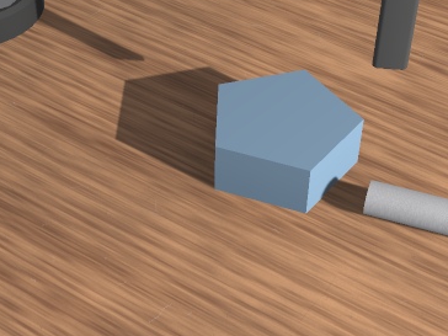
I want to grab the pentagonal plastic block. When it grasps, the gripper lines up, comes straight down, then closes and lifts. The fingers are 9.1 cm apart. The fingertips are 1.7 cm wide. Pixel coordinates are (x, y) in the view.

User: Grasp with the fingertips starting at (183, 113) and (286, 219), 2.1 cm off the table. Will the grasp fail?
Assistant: Yes.
